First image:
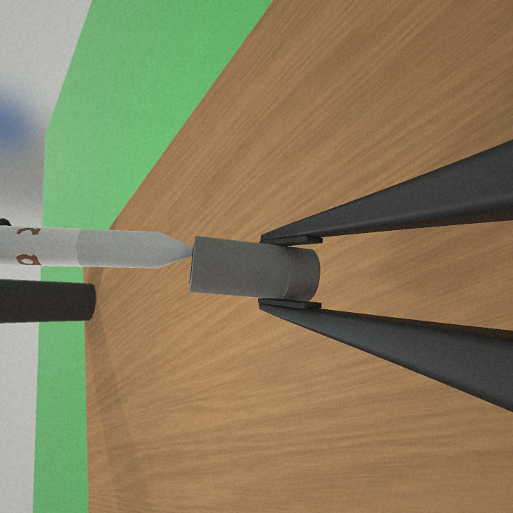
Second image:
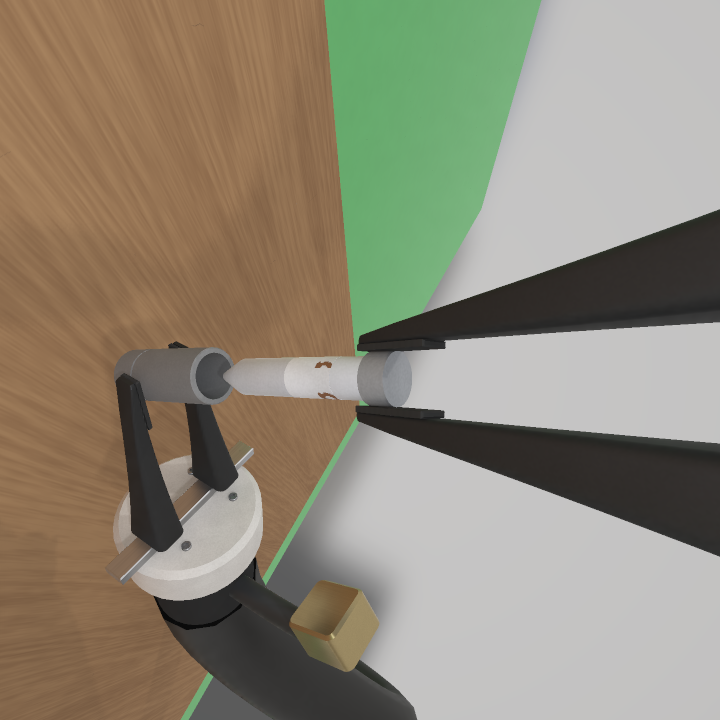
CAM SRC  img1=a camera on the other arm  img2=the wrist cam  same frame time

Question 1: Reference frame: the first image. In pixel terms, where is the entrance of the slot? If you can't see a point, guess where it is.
(191, 263)
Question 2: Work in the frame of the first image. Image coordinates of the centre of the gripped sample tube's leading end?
(192, 251)
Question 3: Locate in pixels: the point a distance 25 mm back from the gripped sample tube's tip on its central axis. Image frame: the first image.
(120, 248)
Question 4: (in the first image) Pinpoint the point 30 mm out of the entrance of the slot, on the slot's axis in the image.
(106, 255)
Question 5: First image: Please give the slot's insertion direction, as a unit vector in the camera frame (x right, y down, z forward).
[0.97, 0.10, 0.21]
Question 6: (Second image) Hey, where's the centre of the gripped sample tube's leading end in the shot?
(226, 376)
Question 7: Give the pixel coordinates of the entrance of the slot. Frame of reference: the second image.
(214, 375)
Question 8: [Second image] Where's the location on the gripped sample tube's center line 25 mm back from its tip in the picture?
(272, 377)
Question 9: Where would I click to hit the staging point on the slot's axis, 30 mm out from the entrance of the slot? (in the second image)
(277, 377)
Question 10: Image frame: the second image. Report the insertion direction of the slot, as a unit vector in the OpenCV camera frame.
[-0.85, 0.00, 0.52]
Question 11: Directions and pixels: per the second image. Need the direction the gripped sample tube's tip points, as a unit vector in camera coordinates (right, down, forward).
[-0.80, 0.01, 0.59]
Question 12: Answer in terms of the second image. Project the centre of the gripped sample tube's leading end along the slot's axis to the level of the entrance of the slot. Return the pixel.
(226, 376)
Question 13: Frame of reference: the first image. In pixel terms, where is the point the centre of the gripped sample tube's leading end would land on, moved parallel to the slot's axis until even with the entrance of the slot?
(193, 251)
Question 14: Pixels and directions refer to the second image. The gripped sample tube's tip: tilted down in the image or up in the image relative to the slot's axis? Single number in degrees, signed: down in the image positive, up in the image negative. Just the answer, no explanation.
0
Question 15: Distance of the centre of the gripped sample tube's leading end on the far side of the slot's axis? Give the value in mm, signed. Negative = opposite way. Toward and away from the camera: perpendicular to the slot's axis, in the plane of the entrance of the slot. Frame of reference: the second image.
5.4
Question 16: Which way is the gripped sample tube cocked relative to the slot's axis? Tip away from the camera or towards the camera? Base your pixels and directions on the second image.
Away
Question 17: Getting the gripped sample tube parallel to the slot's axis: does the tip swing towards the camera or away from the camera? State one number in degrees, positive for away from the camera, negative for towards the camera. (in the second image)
-5
